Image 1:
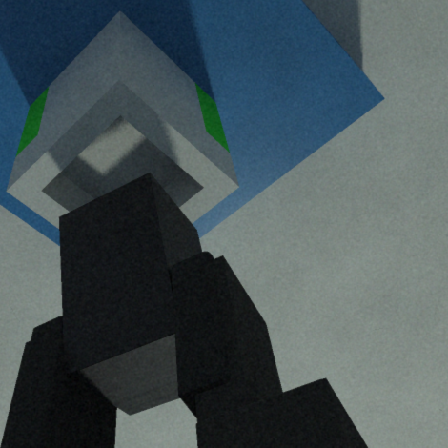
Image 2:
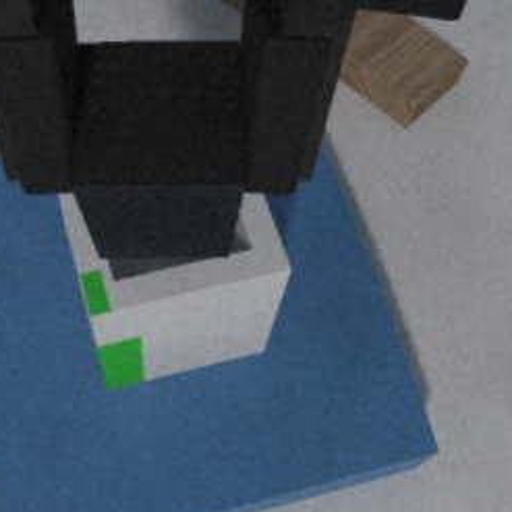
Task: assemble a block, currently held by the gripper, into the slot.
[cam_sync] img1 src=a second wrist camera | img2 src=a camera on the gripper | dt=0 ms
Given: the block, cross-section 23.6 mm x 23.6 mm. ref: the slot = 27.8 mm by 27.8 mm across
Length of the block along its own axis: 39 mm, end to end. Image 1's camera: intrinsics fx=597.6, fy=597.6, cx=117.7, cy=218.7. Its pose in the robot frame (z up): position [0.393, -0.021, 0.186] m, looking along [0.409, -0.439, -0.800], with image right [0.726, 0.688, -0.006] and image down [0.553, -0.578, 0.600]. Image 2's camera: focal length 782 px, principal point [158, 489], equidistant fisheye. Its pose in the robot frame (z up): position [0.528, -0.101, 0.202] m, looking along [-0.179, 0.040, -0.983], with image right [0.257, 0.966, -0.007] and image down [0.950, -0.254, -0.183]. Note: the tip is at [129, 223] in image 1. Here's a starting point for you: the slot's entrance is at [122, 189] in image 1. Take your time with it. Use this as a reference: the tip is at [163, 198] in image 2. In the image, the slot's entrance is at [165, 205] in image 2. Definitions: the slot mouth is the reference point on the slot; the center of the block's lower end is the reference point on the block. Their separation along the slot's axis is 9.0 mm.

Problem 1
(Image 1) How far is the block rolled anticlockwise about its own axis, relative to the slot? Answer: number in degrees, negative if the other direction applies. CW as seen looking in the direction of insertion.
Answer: -15

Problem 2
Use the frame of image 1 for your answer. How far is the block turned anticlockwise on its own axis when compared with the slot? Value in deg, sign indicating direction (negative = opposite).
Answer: -15

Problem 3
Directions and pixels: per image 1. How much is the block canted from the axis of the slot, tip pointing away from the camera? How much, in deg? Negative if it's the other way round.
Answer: -12

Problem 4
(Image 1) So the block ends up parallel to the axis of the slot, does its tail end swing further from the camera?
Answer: No

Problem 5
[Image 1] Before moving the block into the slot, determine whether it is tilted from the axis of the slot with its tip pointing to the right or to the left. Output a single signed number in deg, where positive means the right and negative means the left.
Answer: -6

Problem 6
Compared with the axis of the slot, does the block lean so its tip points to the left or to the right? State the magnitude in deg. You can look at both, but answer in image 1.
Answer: 6 degrees left

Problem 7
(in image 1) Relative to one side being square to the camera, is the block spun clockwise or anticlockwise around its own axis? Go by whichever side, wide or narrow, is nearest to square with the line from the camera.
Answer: Anticlockwise

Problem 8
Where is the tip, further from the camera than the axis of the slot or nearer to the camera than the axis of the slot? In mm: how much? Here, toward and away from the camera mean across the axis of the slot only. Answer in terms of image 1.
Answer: 3.5 mm further
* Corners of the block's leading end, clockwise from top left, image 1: [58, 216], [149, 171], [197, 229], [113, 266]
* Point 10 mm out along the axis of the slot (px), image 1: [122, 213]
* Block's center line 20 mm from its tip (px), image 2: [161, 159]
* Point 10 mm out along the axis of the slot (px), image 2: [165, 178]
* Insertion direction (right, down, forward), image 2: [0.01, 0.18, 0.98]
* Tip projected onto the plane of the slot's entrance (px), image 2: [163, 222]
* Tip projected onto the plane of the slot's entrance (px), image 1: [129, 200]
